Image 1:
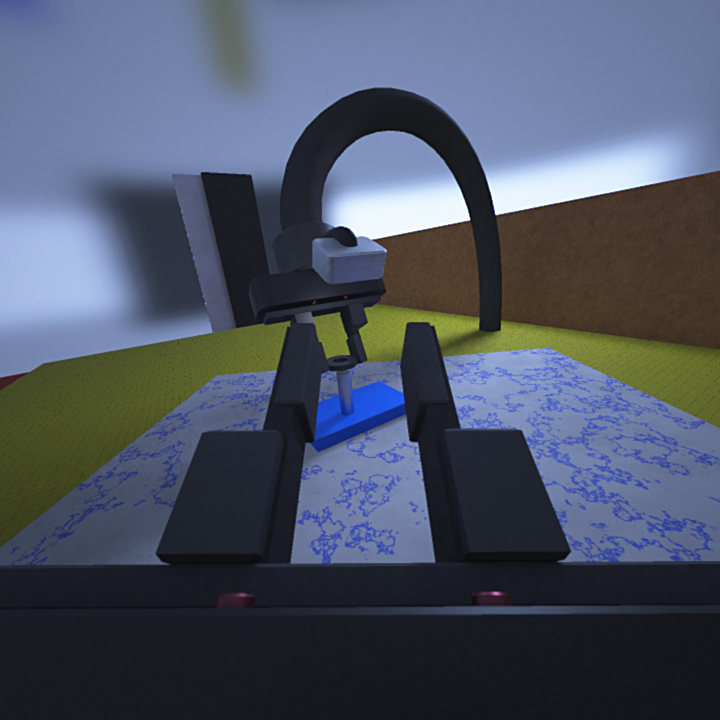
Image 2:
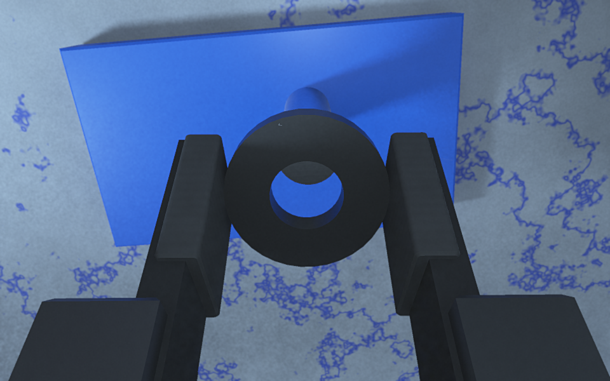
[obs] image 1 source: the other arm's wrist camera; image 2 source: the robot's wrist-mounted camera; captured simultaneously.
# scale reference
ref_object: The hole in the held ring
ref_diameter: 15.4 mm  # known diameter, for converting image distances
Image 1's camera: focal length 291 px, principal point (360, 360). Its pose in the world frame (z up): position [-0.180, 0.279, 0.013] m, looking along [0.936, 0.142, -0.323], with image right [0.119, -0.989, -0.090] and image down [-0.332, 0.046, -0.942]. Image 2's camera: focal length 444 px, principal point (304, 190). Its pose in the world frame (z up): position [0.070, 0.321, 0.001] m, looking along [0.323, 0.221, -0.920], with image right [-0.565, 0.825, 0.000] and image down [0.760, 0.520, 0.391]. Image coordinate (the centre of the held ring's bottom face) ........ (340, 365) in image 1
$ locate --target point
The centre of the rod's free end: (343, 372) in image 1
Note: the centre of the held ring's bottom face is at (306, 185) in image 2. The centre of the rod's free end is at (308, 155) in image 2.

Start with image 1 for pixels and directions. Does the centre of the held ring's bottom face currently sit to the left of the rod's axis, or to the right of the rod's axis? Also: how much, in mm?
left, 1.5 mm
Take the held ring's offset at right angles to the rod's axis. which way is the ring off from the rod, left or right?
left
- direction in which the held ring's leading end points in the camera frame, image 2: [0.00, -0.39, 0.92]
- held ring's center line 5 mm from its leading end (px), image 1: (340, 360)
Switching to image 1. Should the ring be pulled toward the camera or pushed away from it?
pulled
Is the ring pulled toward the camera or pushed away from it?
pushed
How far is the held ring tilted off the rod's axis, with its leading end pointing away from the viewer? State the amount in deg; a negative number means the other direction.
0
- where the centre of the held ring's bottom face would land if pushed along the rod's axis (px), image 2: (306, 175)
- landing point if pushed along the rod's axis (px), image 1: (341, 371)
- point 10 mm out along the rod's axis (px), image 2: (308, 170)
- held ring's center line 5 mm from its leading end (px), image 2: (306, 194)
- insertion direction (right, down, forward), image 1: [0.09, 0.94, 0.32]
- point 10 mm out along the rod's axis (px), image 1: (342, 363)
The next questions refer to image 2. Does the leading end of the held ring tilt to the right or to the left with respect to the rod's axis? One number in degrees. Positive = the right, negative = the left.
0
